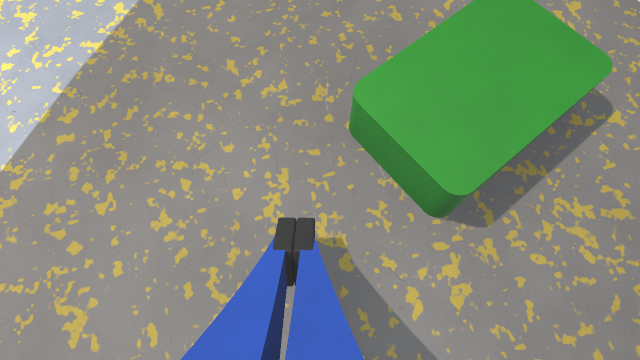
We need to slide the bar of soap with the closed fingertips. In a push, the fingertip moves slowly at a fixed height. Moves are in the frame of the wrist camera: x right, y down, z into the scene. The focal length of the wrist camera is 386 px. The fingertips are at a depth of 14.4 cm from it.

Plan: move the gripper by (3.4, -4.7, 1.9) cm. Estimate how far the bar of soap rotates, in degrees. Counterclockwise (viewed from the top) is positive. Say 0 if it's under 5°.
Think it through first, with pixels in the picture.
The push goes from (297, 234) to (379, 117).
In the picture, it goes mostly up.
The center of mass is at (472, 96).
The push's line passes left of the center of mass.
Pushing up, left of the center of mass, turns it clockwise.
Answer: -10

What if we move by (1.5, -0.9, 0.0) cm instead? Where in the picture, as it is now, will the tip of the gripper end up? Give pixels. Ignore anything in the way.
(336, 211)

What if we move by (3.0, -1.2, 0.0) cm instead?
(377, 202)
